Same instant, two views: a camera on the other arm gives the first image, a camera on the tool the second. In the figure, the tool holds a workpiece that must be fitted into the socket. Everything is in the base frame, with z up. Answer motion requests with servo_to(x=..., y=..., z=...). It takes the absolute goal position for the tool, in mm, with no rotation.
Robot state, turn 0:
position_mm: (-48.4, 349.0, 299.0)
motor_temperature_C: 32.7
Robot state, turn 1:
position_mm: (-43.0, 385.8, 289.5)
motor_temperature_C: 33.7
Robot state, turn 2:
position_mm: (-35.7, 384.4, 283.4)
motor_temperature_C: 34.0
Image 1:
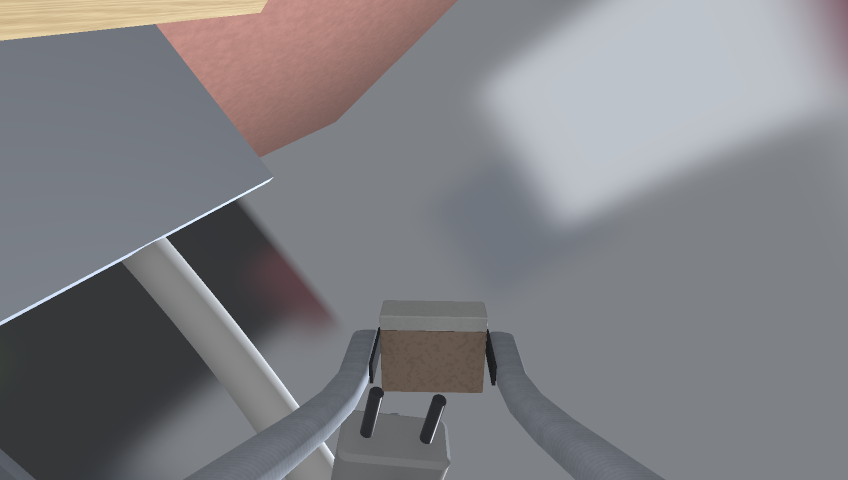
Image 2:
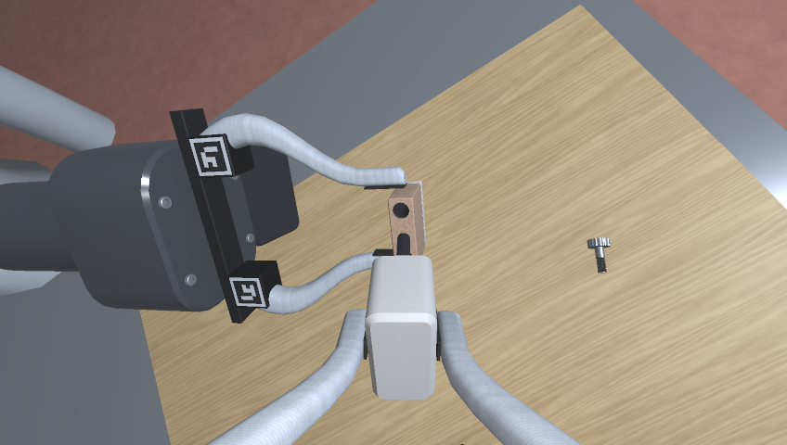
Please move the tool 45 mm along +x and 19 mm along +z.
servo_to(x=9.3, y=384.4, z=302.4)
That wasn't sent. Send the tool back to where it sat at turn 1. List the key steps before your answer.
Now at (-35.7, 384.4, 283.4)
Move by (-7.3, 1.4, 6.1)
x: -35.7 - 7.3 = -43.0
y: 384.4 + 1.4 = 385.8
z: 283.4 + 6.1 = 289.5
So: servo_to(x=-43.0, y=385.8, z=289.5)
